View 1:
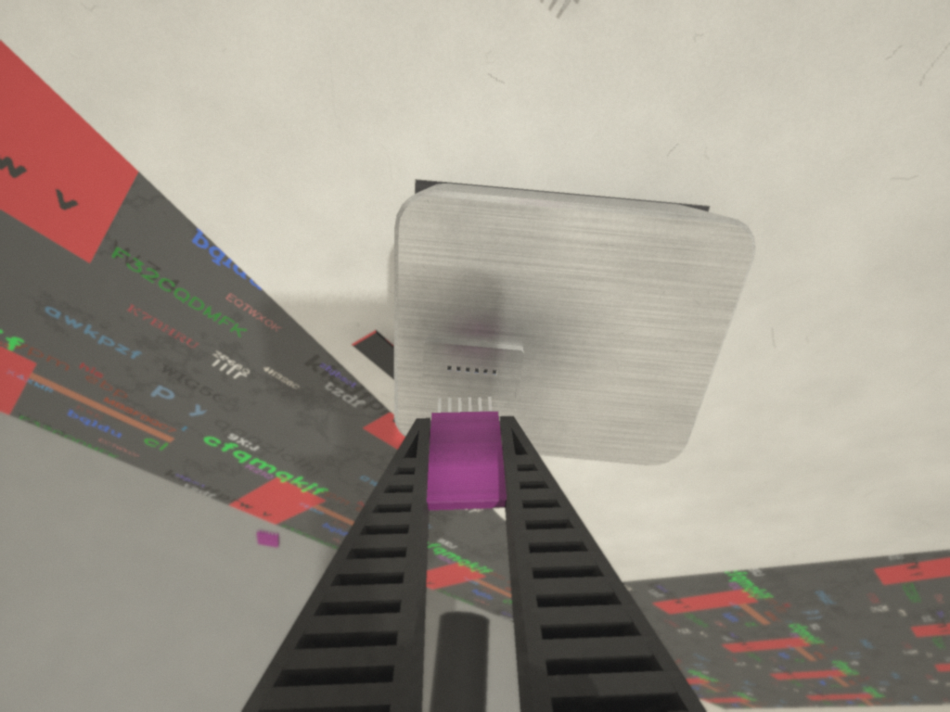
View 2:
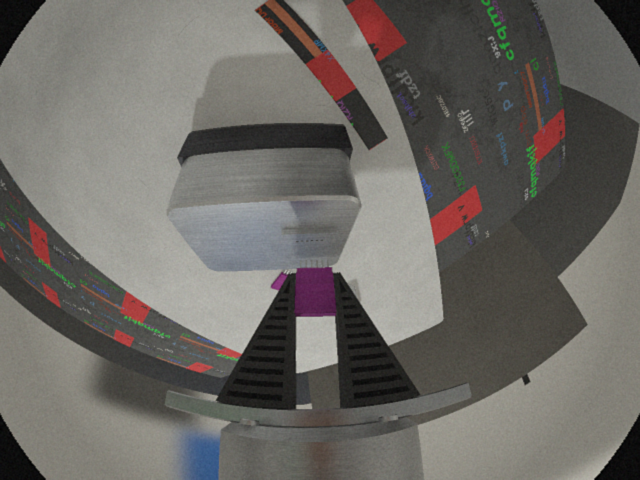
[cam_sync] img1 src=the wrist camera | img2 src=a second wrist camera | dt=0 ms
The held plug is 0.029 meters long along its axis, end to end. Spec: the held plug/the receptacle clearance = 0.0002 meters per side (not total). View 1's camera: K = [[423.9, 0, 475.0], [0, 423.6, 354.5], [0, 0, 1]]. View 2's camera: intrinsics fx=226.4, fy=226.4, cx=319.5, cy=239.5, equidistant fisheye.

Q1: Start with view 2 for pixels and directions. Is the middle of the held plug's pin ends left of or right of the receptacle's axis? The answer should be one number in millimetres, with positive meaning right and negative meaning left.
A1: 1.3
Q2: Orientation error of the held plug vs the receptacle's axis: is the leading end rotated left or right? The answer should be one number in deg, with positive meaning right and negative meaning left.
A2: 4
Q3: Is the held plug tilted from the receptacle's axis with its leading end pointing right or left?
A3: right
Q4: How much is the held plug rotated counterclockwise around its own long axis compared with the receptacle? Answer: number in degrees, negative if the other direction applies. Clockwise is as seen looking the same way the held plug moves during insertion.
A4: 4
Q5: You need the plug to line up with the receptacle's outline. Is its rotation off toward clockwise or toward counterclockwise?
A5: It's off toward counterclockwise.
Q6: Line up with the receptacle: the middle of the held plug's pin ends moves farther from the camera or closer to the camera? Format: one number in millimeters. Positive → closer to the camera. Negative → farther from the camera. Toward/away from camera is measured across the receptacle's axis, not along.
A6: -2.1
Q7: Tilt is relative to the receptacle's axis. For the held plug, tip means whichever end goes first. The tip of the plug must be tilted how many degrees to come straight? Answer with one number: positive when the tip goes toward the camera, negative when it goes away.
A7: +18°
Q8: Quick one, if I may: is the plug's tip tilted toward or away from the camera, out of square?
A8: Away
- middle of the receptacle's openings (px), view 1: (472, 370)
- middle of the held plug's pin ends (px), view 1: (464, 398)
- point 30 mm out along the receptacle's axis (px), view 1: (465, 433)
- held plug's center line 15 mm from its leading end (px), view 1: (465, 447)
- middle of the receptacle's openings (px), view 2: (309, 241)
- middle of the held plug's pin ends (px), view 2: (314, 260)
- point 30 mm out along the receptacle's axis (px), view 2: (315, 299)
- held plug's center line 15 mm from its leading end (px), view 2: (314, 286)
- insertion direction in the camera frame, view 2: [-0.11, -0.87, 0.48]
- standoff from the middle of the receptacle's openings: 11.8 mm
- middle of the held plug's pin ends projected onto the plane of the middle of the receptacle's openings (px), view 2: (311, 238)
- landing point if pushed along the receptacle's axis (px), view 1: (467, 376)
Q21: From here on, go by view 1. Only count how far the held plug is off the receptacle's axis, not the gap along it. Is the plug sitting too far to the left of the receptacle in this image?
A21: Yes
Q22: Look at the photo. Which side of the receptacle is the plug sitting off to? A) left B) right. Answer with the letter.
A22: A
